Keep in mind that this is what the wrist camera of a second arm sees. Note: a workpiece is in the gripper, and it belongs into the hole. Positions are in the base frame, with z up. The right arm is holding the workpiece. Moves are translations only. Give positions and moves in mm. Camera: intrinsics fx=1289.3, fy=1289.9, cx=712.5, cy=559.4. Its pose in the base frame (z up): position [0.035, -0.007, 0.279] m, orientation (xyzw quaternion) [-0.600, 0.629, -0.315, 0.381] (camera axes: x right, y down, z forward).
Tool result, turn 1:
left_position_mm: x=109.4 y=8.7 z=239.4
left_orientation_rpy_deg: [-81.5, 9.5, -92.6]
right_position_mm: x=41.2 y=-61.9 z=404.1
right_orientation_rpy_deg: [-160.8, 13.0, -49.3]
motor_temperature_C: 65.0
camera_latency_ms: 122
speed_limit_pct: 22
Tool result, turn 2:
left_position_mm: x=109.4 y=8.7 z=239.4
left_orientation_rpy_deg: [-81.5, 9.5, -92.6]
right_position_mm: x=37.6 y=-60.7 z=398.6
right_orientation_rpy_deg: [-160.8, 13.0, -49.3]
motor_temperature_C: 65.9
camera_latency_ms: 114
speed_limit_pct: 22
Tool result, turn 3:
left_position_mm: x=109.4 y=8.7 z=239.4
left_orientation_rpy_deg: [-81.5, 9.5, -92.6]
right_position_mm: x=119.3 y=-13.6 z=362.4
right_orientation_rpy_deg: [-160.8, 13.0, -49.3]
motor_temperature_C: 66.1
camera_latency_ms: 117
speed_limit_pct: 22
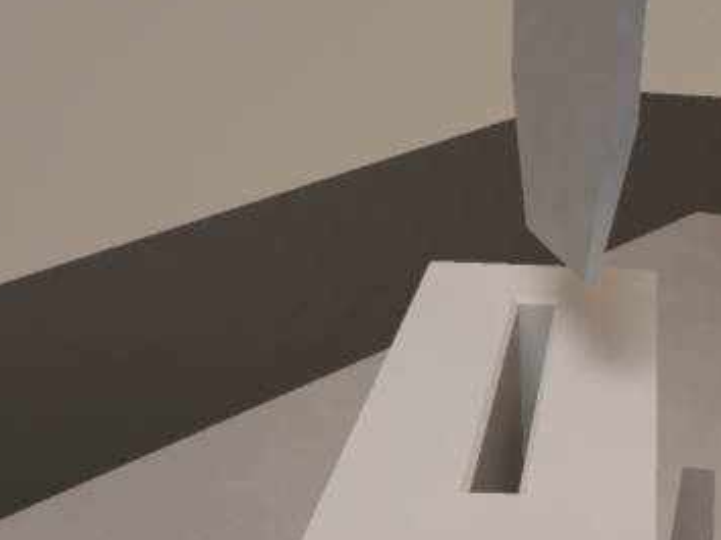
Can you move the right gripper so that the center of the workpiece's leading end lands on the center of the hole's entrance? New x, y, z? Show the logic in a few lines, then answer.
Now at x=119.3 y=-13.6 z=362.4
Move by x=-3.0 y=2.8 z=-5.9
x: 119.3 - 3.0 = 116.3
y: -13.6 + 2.8 = -10.8
z: 362.4 - 5.9 = 356.5
Answer: x=116.3 y=-10.8 z=356.5
